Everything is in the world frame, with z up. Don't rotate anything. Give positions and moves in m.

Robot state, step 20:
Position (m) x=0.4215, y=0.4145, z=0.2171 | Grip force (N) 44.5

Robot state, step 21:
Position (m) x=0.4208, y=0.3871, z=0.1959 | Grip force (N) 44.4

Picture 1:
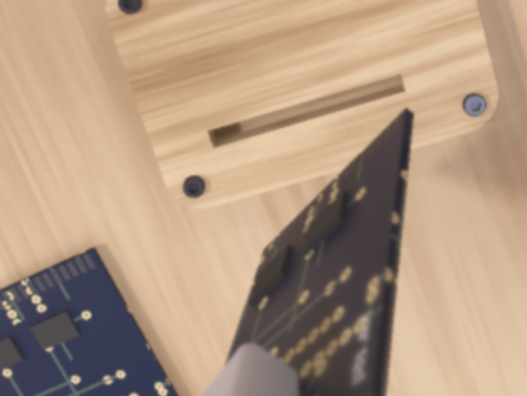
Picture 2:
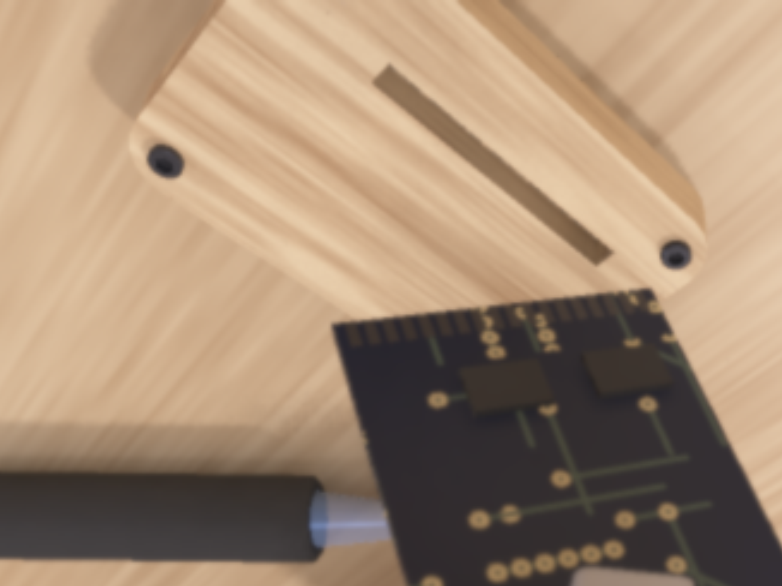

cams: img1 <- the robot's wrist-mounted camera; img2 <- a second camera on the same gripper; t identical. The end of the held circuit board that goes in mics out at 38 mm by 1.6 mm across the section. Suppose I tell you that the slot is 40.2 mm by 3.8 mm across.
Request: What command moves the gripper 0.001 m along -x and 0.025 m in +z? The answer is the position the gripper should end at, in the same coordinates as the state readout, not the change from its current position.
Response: x=0.4198, y=0.3871, z=0.2209
